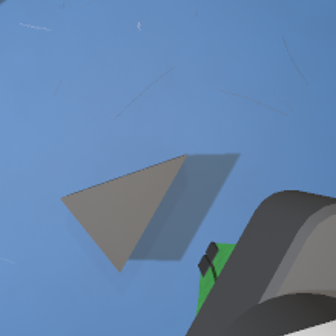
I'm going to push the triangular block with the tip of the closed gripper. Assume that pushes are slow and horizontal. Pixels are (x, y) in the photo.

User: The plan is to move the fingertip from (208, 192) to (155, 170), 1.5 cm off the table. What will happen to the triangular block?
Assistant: It slides, and turns counterclockwise by about 20° (seen from above).
